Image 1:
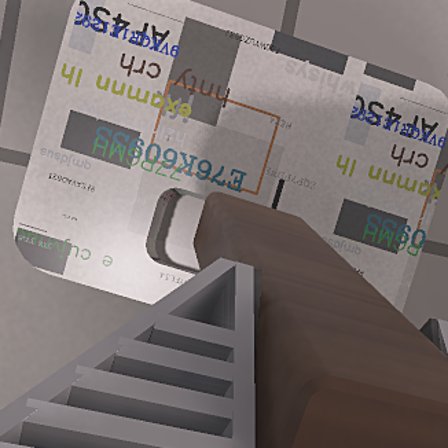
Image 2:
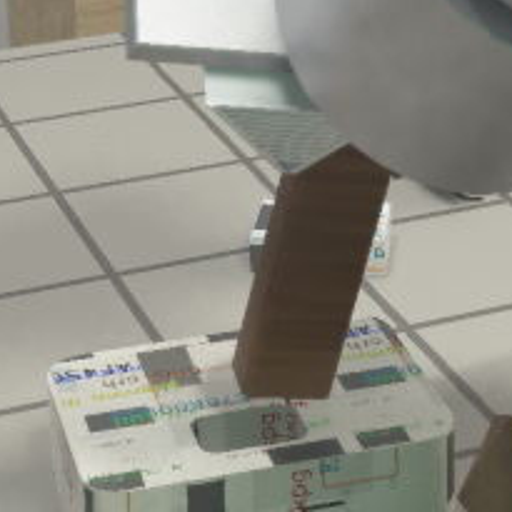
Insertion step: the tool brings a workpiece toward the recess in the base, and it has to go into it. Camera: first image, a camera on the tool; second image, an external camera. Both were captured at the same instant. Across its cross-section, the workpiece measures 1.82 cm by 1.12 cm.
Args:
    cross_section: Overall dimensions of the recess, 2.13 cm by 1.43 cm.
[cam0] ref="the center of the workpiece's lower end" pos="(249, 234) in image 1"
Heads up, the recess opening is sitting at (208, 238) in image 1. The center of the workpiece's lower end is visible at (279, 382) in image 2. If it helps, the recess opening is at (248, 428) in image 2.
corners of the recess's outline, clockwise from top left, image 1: (162, 182), (275, 218), (253, 292), (141, 258)
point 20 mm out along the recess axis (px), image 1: (200, 233)
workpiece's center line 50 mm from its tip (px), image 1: (310, 329)
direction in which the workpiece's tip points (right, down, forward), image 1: [-0.23, -0.34, 0.91]
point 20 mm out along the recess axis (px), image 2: (245, 331)
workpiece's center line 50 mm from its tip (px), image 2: (339, 161)
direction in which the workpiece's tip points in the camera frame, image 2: [-0.22, 0.92, 0.33]
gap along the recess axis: 7.0 mm
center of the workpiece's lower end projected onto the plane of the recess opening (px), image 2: (280, 415)
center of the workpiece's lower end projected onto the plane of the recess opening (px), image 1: (249, 235)

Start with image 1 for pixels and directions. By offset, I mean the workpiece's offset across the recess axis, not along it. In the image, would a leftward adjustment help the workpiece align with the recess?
Yes

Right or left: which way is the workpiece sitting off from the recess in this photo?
right

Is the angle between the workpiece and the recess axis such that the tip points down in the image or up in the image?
up

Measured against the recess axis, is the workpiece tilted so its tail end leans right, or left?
right

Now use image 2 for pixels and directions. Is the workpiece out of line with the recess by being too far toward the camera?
No

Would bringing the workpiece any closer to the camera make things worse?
No
